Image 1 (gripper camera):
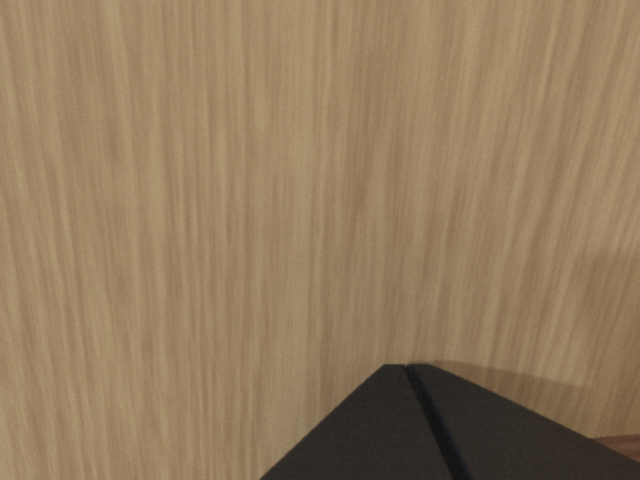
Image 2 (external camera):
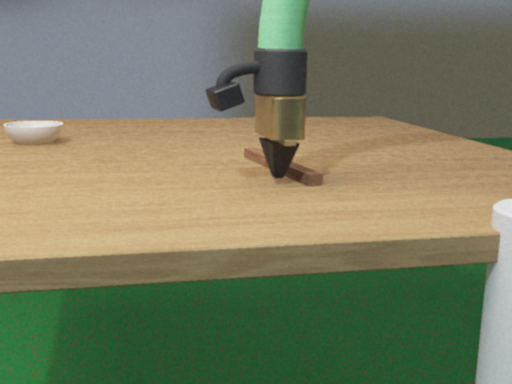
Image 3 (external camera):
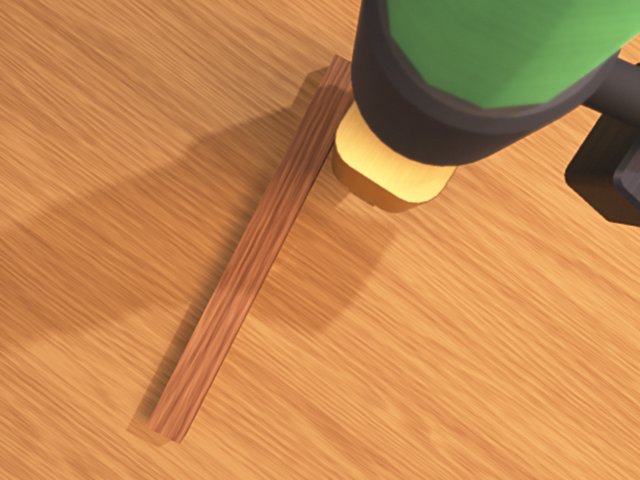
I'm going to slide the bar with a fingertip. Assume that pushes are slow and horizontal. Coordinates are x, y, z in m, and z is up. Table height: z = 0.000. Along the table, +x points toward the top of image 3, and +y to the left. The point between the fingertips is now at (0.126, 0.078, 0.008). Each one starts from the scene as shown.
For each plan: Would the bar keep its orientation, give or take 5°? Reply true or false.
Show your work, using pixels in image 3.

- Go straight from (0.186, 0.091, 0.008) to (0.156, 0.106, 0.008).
Center of mass: (259, 247)
Path: (372, 27) to (343, 84)
The line of the push goes through the center of mass.
That leaves almost no lever to turn it.
Answer: true

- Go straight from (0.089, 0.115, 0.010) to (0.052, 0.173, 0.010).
Center of mass: (259, 247)
Path: (326, 209) to (216, 279)
Looking along the push, its line passes 0.002 m left of the center of mass.
That leaves almost no lever to turn it.
Answer: true
